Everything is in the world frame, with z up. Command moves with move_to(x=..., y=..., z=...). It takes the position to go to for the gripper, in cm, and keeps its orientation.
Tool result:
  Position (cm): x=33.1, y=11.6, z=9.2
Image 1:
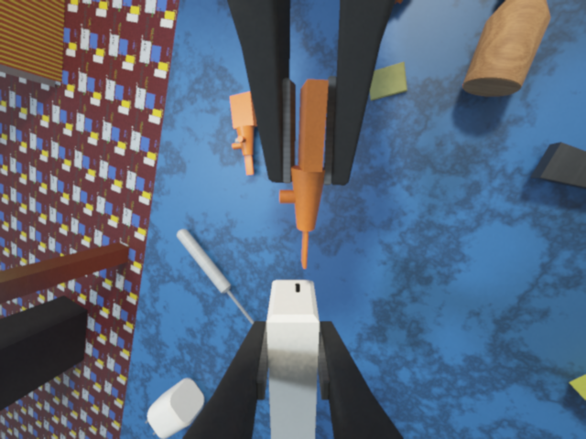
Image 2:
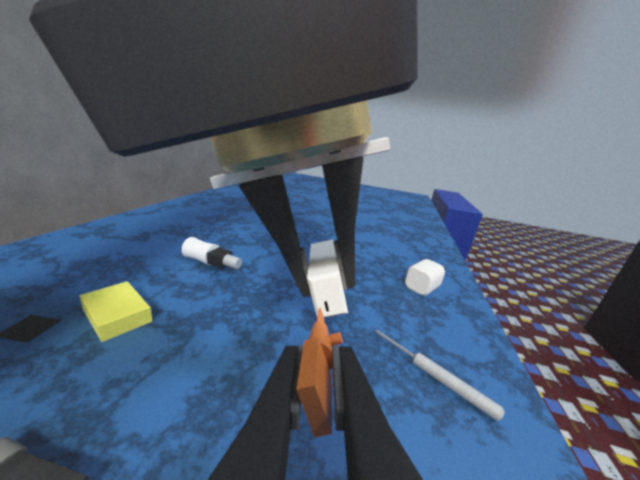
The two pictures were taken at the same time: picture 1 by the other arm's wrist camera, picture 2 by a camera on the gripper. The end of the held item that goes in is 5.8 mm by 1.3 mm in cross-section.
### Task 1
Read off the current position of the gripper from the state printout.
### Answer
x=33.1, y=11.6, z=9.2
